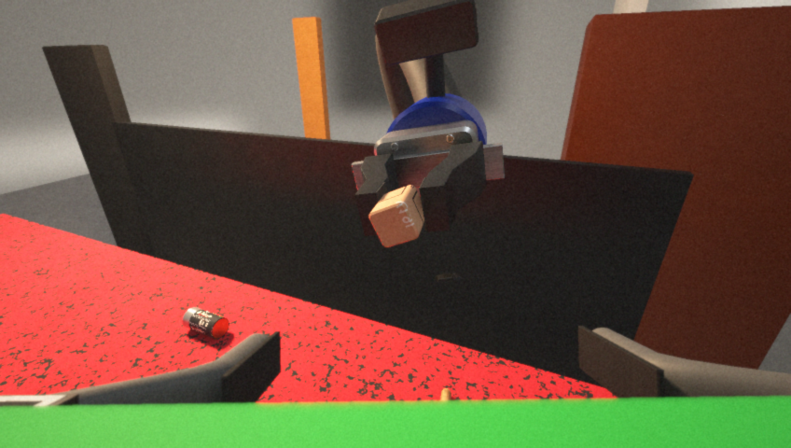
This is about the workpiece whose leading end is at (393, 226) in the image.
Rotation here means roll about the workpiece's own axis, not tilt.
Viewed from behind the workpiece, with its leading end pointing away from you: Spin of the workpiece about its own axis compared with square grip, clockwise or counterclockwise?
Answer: clockwise
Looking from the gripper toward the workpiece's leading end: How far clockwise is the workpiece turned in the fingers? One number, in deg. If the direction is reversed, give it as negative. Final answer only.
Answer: 14.2
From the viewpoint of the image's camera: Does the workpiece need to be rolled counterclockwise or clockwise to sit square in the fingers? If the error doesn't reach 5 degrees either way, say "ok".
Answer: clockwise
